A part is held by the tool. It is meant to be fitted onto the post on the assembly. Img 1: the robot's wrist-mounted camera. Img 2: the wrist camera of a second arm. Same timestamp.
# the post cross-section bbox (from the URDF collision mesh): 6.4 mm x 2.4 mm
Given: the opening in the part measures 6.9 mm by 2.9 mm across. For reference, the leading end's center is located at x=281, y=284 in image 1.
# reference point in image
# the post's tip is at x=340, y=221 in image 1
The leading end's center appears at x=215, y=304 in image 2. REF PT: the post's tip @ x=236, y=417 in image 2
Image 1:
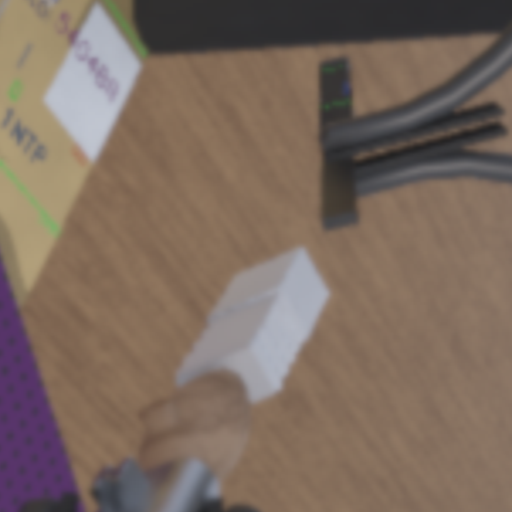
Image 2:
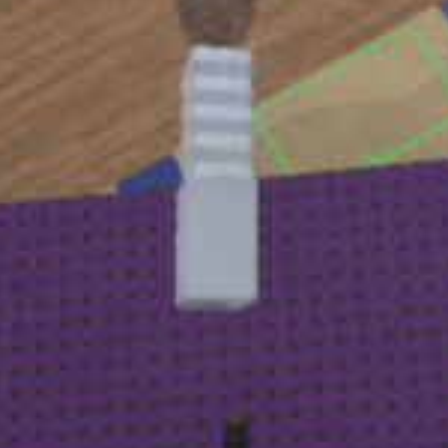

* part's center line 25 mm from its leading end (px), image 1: x=241, y=356
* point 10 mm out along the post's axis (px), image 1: x=340, y=241
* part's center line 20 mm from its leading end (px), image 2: x=216, y=159
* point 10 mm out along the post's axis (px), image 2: x=234, y=339
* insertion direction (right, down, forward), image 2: [0.01, 0.99, 0.11]
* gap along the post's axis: 13 mm
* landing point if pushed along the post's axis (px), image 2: x=217, y=399
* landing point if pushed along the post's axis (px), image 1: x=284, y=256

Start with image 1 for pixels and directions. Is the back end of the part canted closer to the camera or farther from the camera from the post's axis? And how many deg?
4 degrees farther

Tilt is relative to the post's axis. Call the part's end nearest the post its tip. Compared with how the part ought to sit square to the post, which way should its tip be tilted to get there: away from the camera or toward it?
Away from the camera

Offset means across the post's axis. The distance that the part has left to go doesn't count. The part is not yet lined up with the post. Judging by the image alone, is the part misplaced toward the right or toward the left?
Toward the left

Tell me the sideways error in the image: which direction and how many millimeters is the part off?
Left, 10 mm

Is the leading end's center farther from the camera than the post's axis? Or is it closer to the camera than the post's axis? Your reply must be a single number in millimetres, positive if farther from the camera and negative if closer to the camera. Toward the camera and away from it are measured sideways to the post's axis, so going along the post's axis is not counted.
7

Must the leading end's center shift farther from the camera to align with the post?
no

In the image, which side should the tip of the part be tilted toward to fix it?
Left

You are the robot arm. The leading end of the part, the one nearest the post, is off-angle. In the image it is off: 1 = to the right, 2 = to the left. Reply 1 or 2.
1

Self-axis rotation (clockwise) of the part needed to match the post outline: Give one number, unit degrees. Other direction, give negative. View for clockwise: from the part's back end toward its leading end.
15

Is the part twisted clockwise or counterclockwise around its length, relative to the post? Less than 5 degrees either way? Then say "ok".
counterclockwise
